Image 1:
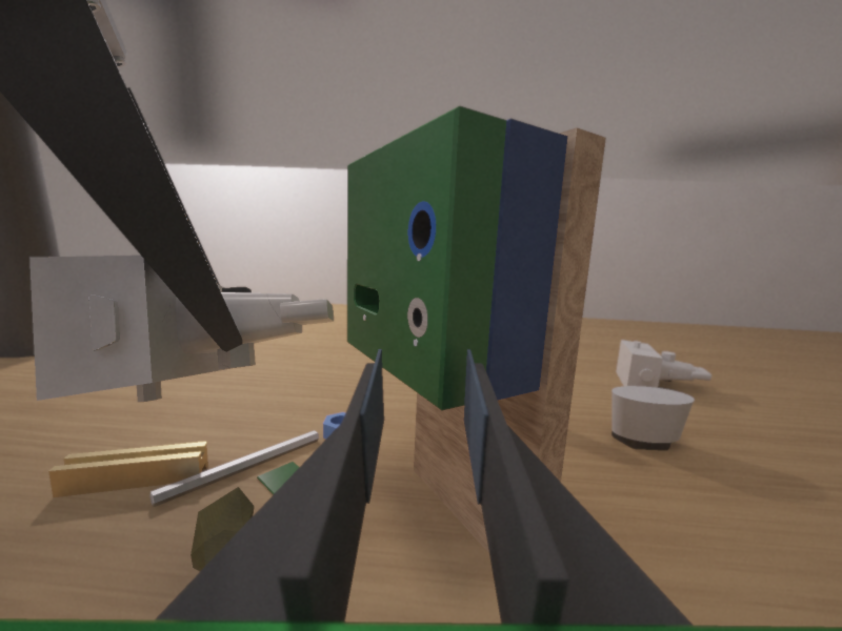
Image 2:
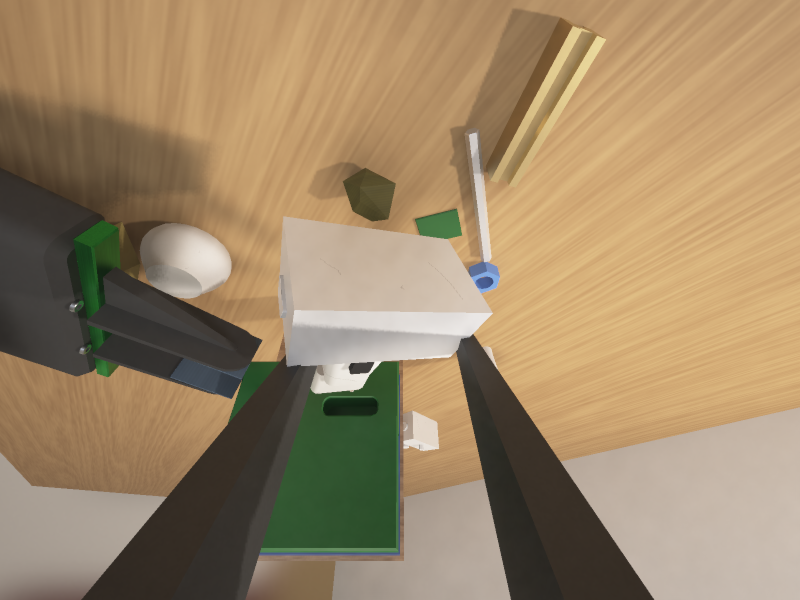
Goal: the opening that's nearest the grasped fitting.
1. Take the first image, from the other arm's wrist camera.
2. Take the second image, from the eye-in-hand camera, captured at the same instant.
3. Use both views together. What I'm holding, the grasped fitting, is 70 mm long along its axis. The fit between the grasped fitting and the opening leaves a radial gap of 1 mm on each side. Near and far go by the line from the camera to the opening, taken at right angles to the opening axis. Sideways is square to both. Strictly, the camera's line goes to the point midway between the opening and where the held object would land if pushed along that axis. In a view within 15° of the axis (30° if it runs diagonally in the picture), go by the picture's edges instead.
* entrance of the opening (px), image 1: (365, 298)
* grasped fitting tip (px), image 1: (330, 311)
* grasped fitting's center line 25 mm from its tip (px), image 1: (257, 318)
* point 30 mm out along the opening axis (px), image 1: (284, 301)
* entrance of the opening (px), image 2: (350, 405)
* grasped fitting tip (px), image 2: (337, 384)
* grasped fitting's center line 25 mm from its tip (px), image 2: (351, 351)
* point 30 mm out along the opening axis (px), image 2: (341, 376)
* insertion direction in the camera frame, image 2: [0.00, 0.63, 0.78]
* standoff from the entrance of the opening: 15.0 mm
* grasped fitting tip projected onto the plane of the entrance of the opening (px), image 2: (341, 398)
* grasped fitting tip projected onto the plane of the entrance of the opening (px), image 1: (369, 309)
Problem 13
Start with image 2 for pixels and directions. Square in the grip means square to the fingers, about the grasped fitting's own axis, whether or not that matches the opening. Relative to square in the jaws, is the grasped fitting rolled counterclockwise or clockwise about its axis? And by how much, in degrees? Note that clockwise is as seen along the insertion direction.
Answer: 18 degrees counterclockwise
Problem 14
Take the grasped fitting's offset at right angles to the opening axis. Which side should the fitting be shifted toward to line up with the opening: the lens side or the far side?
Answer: the lens side
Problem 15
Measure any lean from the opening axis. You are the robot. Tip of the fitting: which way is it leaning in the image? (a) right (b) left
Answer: b
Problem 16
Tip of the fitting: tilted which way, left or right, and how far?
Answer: 22° to the left
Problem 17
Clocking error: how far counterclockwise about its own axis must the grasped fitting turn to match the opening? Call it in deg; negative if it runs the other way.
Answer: -17
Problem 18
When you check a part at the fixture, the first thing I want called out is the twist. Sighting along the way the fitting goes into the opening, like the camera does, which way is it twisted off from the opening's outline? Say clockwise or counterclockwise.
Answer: counterclockwise
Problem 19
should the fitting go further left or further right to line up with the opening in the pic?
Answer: further right
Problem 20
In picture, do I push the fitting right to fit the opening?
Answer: Yes
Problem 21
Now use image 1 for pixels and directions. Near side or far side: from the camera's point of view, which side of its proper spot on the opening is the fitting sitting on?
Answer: Near side
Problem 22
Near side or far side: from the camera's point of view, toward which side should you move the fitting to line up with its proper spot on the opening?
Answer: Far side
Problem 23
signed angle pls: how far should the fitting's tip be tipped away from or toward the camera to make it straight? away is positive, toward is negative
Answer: +22°
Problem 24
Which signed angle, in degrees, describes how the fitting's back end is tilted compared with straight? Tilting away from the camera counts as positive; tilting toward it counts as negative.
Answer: +22°
